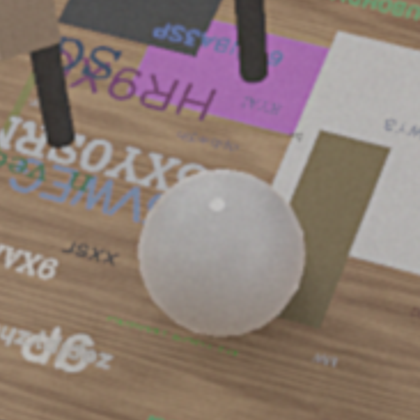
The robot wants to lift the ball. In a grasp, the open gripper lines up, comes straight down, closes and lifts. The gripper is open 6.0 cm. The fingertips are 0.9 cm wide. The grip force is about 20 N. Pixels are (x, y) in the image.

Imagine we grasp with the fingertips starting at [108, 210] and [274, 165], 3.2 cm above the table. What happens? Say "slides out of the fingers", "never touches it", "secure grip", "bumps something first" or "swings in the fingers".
slides out of the fingers
